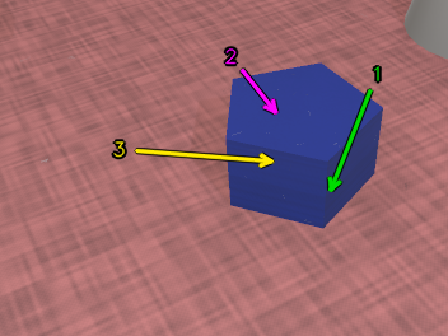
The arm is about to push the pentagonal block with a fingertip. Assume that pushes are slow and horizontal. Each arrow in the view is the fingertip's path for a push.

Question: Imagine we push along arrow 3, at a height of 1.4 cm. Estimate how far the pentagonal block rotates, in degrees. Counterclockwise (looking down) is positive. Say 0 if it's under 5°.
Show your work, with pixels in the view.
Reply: The push goes from (137, 150) to (271, 161).
In the view, it goes mostly right.
The center of mass is at (296, 141).
The push's line passes below the center of mass.
Pushing right, below the center of mass, turns it counterclockwise.
Answer: 18
